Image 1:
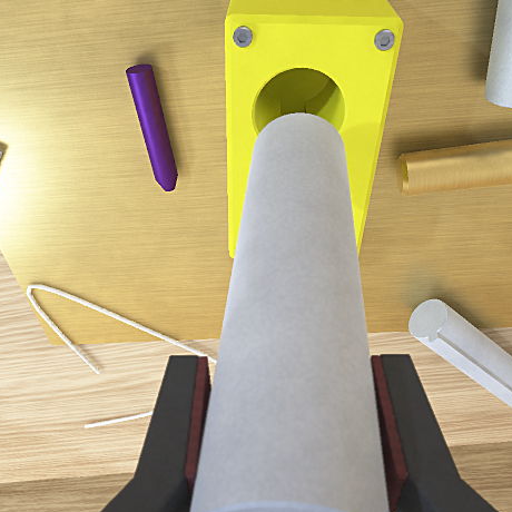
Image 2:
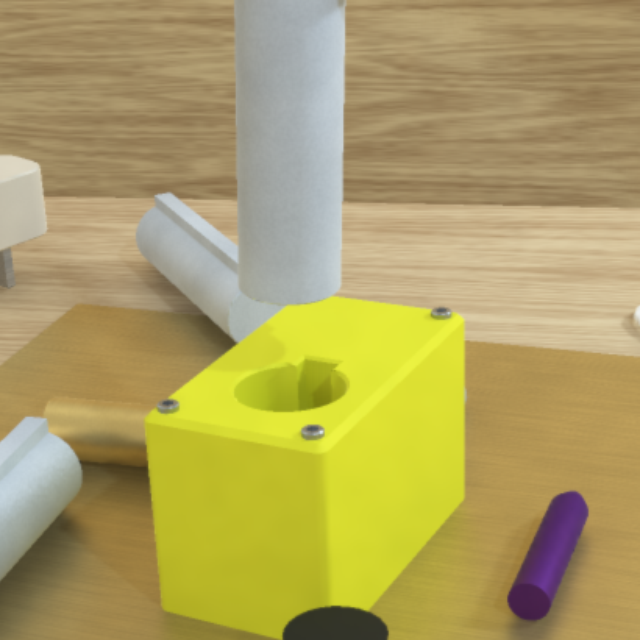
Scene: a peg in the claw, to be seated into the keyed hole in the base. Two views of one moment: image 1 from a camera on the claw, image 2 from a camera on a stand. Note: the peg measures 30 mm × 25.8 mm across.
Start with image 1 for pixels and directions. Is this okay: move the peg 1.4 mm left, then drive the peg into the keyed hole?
Not yet. That move goes the wrong way. Tilt the peg's back end 3.0° right, pivoting on its leading end. Turn it 2.3° clockwise, as seen from its back end. Shift the peg 1.4 mm right. Then guide it straight in.
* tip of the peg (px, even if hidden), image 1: (298, 156)
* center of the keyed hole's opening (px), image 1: (299, 114)
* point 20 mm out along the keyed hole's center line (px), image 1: (302, 143)
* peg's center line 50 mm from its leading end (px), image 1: (295, 273)
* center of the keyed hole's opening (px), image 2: (289, 386)
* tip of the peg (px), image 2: (289, 286)
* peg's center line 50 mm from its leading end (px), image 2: (289, 91)
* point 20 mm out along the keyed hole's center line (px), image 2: (286, 314)
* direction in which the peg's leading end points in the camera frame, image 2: [0.03, 0.88, 0.47]
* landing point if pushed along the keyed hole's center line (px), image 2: (294, 387)
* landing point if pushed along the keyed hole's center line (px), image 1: (295, 114)
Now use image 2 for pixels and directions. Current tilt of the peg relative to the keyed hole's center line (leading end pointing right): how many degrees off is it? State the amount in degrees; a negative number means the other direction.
-2.8
